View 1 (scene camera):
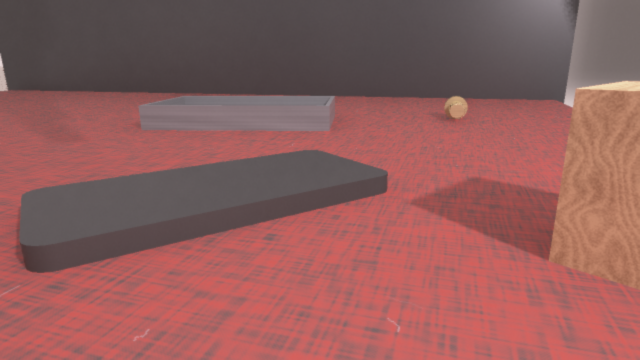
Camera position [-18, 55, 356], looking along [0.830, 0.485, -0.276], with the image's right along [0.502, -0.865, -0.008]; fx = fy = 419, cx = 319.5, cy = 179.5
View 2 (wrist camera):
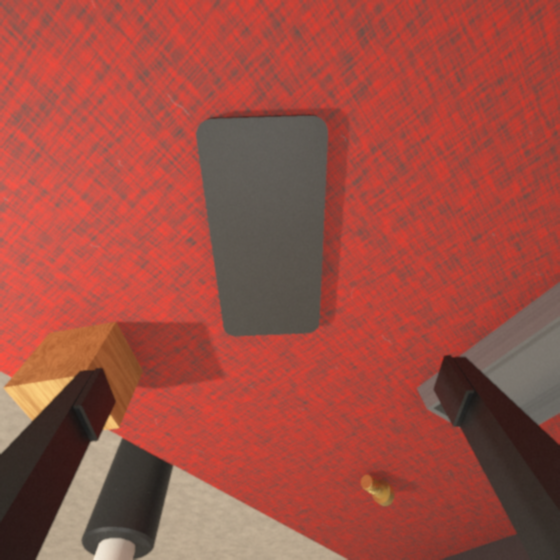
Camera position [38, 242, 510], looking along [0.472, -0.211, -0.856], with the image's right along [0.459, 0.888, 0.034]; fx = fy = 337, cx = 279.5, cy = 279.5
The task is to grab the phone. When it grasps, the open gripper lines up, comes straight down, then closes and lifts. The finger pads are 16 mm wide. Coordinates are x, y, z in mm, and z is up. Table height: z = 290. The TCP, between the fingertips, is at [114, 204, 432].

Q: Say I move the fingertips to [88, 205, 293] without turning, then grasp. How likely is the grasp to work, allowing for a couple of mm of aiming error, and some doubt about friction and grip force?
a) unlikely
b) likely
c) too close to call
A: b

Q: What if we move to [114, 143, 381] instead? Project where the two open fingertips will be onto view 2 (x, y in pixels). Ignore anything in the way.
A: [54, 345] and [272, 338]

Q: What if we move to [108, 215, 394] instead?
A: [159, 293] and [418, 285]

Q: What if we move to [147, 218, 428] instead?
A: [205, 416] and [487, 404]

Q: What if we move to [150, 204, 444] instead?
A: [171, 473] and [476, 460]

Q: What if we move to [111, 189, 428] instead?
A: [76, 386] and [388, 374]

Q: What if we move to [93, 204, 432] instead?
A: [61, 343] and [420, 330]
